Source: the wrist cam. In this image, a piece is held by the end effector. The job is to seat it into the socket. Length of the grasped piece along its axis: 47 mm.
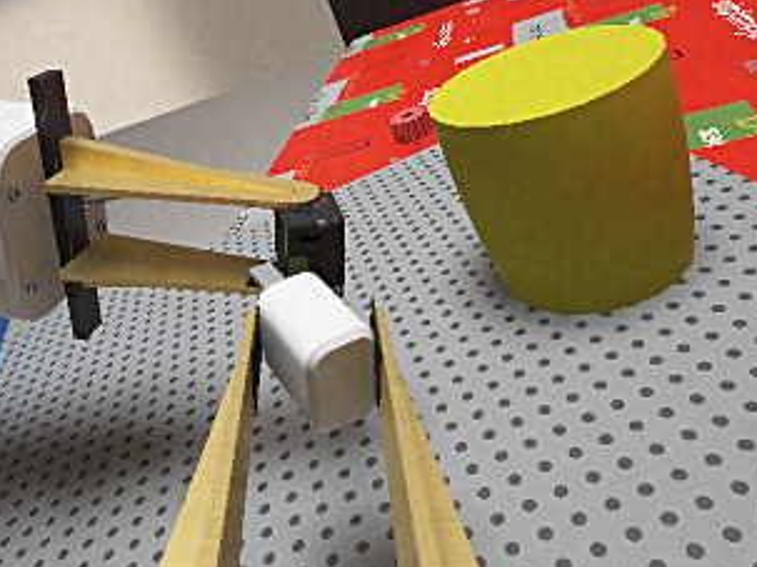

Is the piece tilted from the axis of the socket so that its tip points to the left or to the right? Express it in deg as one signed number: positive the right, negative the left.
-17

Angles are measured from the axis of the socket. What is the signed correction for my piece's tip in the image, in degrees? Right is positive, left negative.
17°

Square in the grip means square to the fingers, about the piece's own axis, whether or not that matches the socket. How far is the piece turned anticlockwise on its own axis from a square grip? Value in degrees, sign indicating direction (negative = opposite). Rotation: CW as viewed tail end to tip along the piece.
5

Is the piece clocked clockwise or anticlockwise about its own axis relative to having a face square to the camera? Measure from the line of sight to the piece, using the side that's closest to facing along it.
clockwise
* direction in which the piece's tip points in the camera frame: [-0.48, -0.35, 0.80]
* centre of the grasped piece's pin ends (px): (261, 285)
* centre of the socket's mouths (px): (309, 257)
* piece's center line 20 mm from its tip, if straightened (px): (271, 326)
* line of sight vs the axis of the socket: 32°
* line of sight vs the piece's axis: 40°
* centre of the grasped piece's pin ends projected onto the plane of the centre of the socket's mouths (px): (257, 267)

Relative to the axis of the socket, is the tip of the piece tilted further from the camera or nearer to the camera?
nearer
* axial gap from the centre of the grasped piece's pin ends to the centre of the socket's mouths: 10 mm
